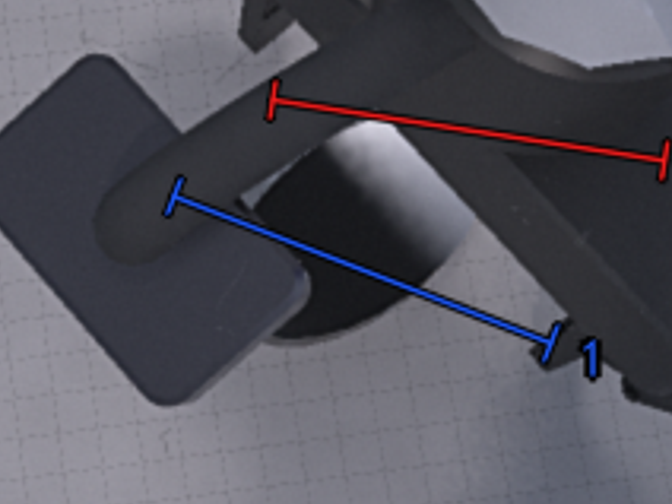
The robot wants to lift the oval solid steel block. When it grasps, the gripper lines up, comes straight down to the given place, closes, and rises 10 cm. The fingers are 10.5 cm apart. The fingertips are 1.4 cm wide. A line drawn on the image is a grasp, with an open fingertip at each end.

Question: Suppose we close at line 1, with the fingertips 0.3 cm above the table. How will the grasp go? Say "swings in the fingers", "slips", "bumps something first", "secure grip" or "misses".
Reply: secure grip
